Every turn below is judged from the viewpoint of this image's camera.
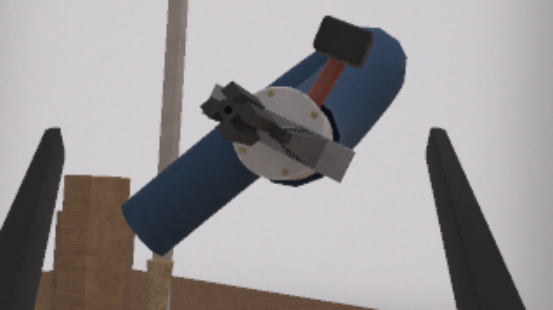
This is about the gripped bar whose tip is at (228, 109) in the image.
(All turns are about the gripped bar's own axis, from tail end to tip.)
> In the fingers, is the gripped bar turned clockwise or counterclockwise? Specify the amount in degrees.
Clockwise, 26°
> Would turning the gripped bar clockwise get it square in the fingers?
No
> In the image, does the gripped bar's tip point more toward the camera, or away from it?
Toward
